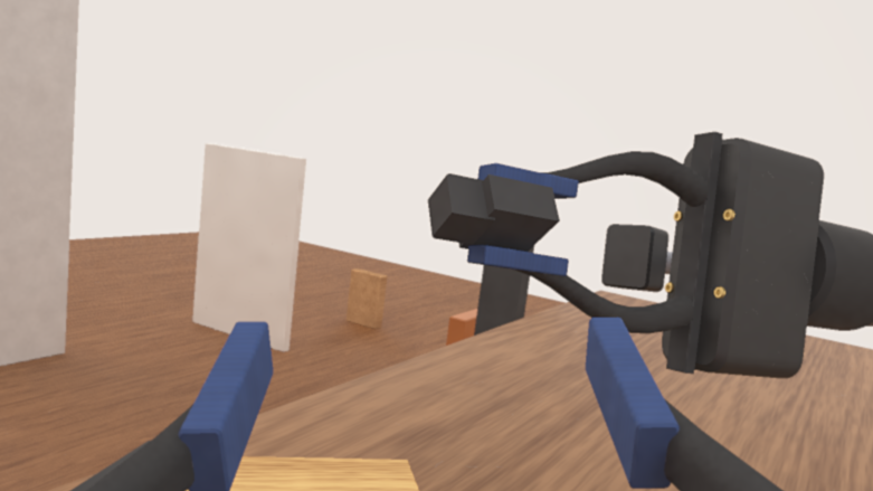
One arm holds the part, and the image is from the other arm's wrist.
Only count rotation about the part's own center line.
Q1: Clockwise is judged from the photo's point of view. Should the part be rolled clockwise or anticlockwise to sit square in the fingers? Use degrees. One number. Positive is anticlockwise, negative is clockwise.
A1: -32

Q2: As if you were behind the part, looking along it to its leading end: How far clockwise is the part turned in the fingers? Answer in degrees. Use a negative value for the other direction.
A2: 32

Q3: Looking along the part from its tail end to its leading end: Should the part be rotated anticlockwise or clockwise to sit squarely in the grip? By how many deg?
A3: anticlockwise, 32°

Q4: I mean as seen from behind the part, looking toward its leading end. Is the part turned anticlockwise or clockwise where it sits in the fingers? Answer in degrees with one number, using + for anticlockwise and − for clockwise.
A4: -32
